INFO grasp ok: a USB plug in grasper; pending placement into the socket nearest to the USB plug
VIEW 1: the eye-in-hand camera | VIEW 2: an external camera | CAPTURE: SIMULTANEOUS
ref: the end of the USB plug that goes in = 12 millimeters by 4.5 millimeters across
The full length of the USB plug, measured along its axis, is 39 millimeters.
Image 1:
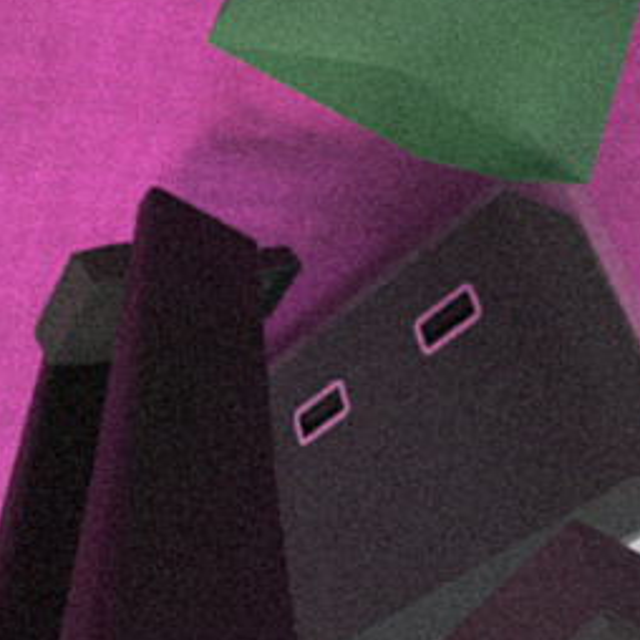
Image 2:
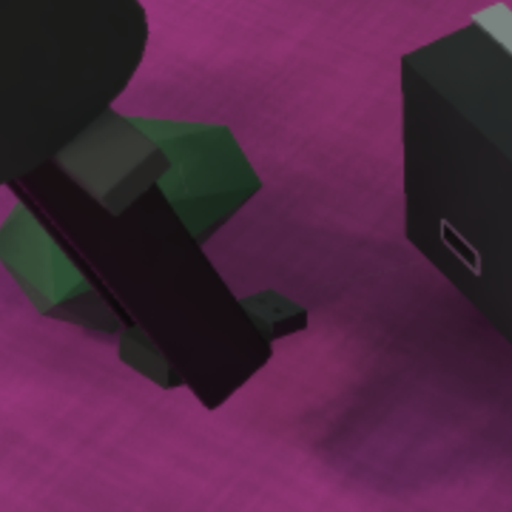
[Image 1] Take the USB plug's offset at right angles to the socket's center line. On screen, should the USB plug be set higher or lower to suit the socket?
higher

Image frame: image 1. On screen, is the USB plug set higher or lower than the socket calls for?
lower

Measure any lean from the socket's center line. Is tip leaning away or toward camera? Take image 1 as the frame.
away

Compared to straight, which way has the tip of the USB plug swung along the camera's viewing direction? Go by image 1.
Away from the camera

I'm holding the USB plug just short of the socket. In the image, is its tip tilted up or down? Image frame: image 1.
Up

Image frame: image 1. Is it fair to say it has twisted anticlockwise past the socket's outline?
Yes

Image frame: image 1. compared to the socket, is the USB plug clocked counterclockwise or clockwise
counterclockwise

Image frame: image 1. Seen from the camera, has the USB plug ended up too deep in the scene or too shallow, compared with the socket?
Too shallow
